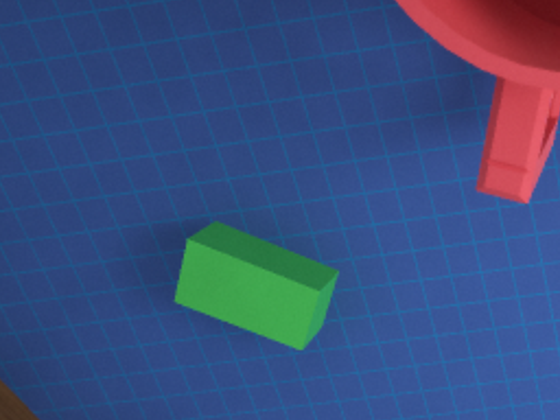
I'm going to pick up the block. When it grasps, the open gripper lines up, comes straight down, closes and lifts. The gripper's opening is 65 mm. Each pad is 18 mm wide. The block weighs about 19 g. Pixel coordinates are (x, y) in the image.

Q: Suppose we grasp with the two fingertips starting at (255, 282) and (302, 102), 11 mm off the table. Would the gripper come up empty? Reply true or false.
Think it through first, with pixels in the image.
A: Way in: a finger hits the block at (270, 302).
Answer: true
